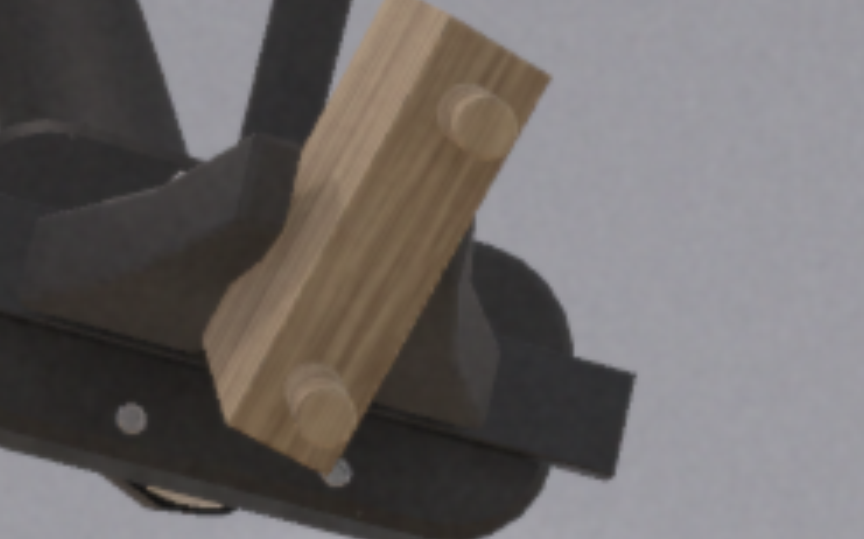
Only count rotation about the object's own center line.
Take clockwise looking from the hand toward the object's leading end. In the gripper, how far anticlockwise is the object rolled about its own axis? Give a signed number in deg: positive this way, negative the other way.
13
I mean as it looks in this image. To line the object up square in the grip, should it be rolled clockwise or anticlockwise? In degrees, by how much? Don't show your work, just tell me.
13° anticlockwise
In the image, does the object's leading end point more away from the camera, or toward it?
toward
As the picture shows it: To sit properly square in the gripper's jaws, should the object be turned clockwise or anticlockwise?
anticlockwise
